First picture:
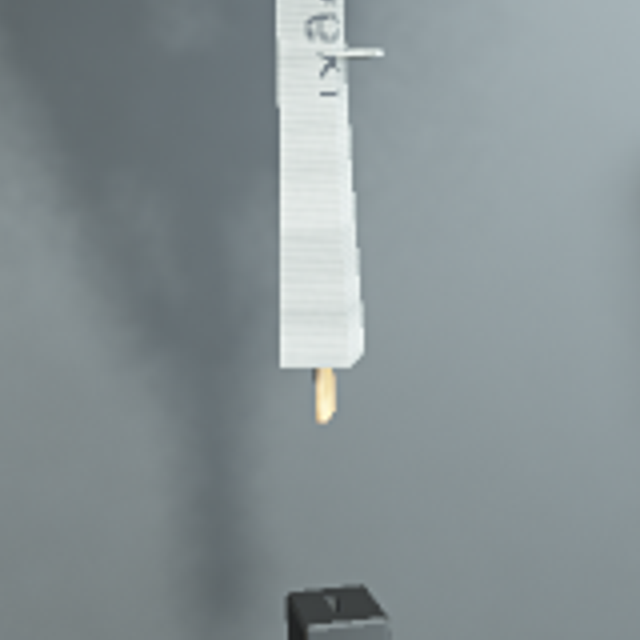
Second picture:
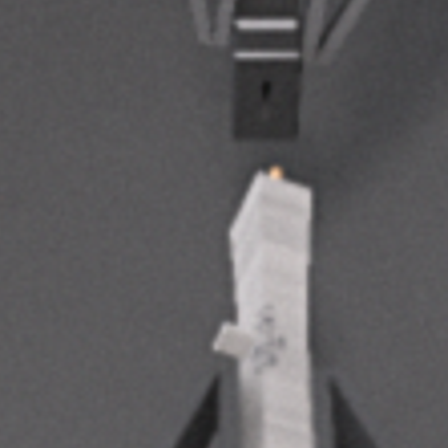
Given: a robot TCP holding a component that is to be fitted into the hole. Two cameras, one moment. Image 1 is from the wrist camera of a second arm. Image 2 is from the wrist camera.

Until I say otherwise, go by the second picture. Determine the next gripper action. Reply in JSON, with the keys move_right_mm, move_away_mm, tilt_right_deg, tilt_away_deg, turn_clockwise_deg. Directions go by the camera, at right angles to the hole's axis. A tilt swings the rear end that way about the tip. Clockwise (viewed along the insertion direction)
{"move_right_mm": -0.1, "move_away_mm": 0.0, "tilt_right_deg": 1, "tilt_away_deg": 2, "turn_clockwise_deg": -20}
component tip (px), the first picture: (325, 416)
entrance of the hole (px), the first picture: (336, 604)
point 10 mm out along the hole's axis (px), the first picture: (330, 501)
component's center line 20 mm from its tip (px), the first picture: (316, 184)
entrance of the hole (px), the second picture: (266, 99)
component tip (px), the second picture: (269, 185)
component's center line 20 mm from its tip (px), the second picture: (272, 291)
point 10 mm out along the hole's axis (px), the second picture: (267, 145)
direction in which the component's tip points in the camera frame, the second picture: [0.02, -0.67, 0.74]
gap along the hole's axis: 18 mm
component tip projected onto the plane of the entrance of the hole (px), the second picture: (266, 99)
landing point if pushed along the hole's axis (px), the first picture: (335, 604)

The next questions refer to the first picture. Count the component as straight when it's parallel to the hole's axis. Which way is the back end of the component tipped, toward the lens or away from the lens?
Toward the lens

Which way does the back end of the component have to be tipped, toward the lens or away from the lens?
Away from the lens
